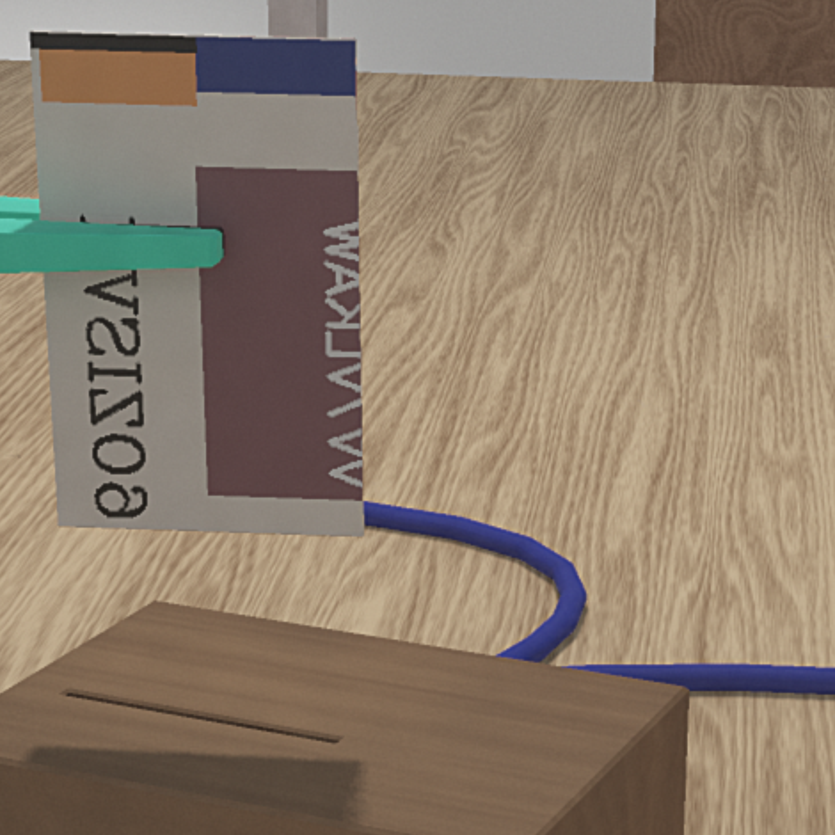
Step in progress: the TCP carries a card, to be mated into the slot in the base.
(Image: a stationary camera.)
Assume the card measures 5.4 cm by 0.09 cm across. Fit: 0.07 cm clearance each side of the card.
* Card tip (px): (210, 531)
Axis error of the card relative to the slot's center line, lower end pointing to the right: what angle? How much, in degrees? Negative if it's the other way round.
1
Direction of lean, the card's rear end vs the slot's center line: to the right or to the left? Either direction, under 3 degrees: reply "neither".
neither
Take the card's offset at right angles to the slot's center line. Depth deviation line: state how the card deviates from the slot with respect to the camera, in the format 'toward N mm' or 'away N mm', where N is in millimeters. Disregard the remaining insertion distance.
toward 2 mm
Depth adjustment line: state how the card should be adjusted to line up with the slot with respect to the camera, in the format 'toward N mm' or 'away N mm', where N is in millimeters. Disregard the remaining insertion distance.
away 2 mm
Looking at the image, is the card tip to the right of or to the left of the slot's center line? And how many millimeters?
3 mm right
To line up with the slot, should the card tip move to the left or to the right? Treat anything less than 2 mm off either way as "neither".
Left
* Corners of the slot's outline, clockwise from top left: (62, 693), (69, 689), (339, 737), (333, 742)
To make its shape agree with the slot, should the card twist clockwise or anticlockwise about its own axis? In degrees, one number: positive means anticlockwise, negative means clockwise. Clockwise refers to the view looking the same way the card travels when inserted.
-18
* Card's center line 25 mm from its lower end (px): (205, 393)
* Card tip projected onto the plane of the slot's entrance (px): (215, 718)
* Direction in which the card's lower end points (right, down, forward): [-0.02, 0.93, 0.36]
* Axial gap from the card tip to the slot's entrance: 35 mm
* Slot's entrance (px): (199, 715)
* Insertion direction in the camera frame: [-0.03, 0.94, 0.35]
